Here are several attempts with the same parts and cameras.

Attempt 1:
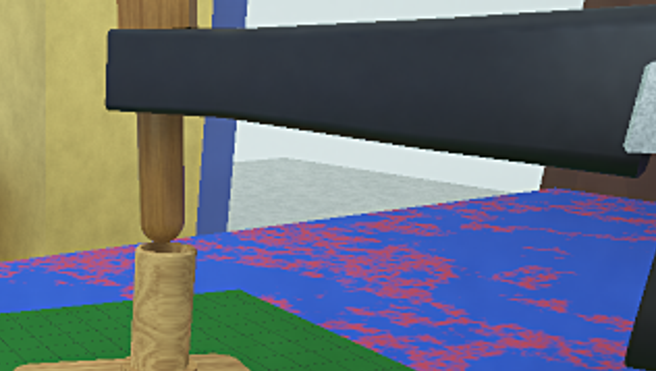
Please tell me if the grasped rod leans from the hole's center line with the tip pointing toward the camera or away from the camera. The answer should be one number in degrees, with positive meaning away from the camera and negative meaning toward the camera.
-3

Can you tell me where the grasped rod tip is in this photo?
(162, 242)

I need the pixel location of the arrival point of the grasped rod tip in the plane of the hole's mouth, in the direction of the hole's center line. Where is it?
(162, 245)

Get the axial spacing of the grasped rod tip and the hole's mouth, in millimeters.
0.6

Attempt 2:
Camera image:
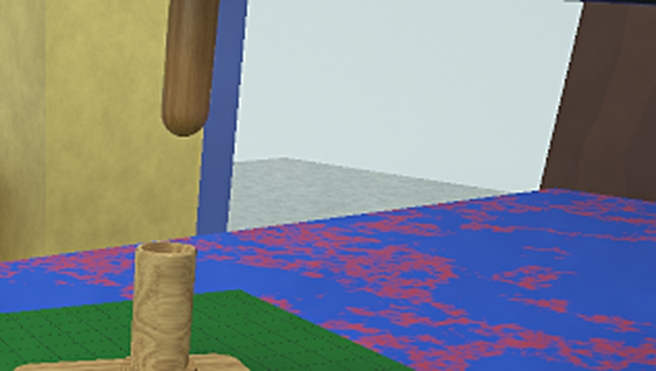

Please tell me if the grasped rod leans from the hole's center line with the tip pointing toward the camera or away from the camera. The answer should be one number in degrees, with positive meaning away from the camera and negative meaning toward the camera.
-2

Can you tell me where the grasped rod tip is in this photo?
(182, 136)

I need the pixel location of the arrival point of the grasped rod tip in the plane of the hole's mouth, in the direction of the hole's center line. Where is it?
(175, 249)

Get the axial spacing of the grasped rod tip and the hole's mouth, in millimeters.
22.8

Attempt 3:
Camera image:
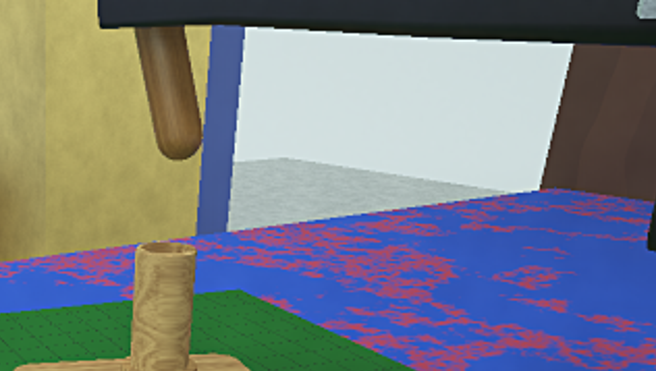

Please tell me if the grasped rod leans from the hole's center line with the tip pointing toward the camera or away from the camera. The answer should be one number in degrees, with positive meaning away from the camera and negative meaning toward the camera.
-8

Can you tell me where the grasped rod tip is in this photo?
(183, 159)

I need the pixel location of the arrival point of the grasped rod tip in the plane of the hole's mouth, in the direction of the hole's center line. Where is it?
(177, 249)

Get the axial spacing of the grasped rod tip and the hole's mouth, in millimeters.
18.3
